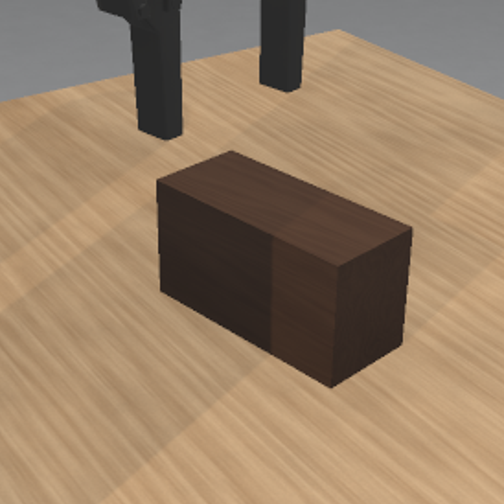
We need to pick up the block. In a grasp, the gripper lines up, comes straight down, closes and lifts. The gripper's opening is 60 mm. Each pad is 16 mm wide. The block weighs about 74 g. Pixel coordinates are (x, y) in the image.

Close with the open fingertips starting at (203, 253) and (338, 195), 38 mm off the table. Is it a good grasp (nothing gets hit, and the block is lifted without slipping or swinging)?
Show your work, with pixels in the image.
Way in: clear.
The fingers overlap it by 6 mm from their tips.
Width at the pads: 34 mm
Once gripped, the pads press on it head-on.
Weight: about 74 g
Center of mass: (277, 261), 2 mm horizontally from the middle of where it's gripped
The pads can hold that.
Answer: Yes.
